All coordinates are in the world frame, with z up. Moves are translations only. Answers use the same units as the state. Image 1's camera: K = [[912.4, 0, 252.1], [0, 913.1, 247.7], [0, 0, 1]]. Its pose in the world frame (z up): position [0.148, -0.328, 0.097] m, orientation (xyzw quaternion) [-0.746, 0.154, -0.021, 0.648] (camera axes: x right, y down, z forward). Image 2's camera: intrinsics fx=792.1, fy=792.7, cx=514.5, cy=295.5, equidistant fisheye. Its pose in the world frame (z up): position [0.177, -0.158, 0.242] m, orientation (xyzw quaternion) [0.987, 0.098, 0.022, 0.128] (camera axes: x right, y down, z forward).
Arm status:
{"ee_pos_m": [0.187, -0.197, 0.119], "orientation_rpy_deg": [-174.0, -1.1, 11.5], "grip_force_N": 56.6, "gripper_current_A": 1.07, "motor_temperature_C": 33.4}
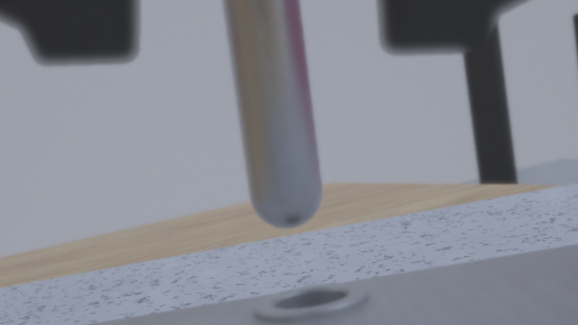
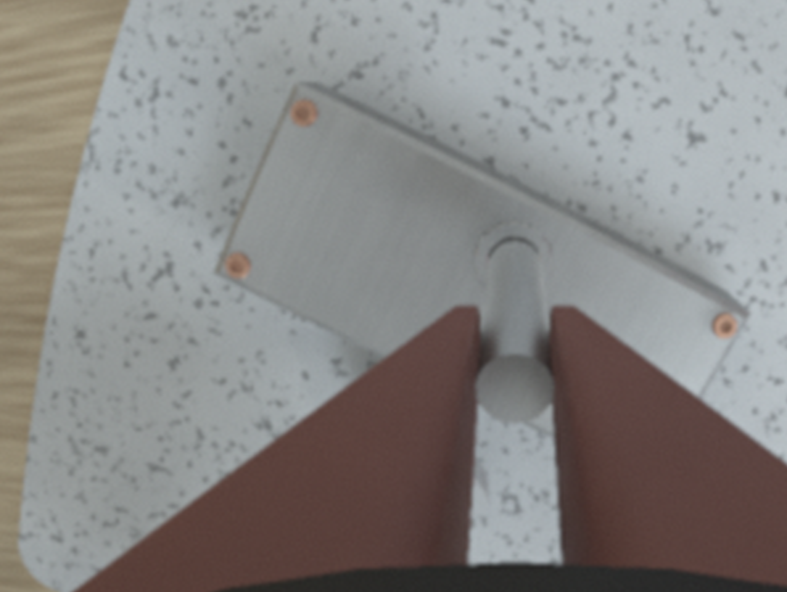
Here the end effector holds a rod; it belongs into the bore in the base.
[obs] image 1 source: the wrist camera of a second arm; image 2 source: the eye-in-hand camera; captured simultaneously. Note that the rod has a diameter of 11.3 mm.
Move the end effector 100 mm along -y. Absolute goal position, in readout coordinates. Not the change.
[0.187, -0.297, 0.119]
